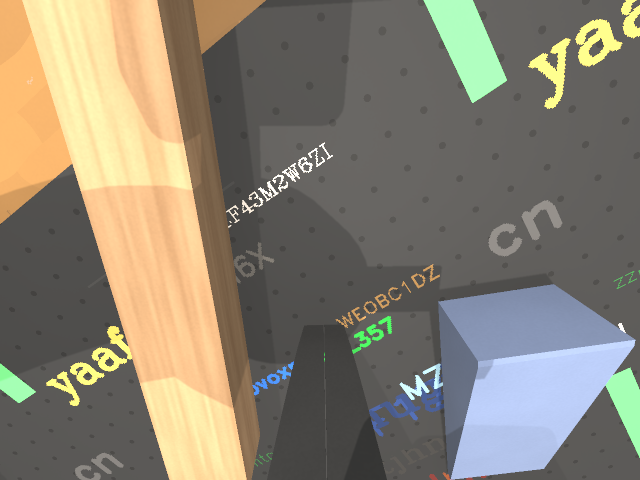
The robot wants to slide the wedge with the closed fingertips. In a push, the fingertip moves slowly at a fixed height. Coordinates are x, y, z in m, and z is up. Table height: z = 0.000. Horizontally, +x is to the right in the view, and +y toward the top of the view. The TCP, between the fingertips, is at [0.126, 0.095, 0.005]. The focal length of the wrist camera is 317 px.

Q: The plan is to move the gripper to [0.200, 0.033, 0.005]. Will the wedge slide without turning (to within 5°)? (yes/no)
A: no
